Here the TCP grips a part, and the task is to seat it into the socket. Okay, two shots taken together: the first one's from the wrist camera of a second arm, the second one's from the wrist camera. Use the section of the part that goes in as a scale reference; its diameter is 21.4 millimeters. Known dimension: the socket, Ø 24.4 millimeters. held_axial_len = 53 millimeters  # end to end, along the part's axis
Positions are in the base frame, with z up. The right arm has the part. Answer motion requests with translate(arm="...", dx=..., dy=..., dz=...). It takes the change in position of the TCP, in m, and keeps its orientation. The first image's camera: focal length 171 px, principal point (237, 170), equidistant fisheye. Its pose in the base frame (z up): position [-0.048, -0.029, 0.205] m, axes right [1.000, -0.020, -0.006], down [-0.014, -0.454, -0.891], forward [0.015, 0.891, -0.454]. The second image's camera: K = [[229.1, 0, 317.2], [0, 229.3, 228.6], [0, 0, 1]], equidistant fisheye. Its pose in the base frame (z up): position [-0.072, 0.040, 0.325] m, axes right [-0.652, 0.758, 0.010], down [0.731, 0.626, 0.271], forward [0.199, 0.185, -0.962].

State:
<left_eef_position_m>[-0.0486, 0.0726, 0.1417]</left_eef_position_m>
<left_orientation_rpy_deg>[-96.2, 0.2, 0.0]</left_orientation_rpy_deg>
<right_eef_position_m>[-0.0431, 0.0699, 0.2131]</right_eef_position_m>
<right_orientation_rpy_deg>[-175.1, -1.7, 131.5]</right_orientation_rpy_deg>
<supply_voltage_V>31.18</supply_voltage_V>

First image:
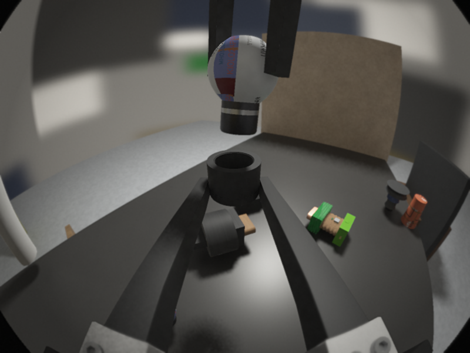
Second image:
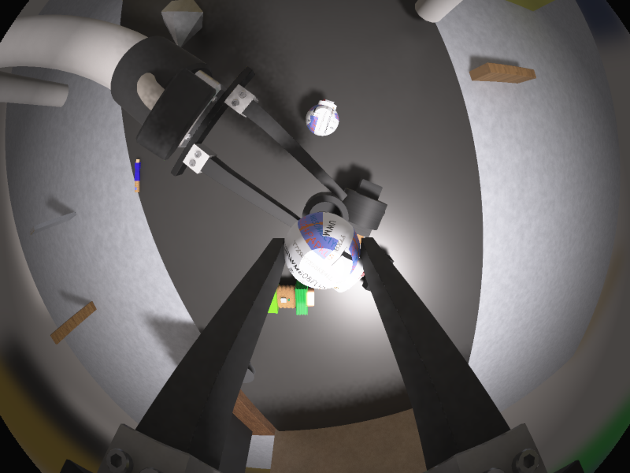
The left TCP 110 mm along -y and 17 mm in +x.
translate(arm="left", dx=0.0170, dy=-0.1100, dz=0.0000)
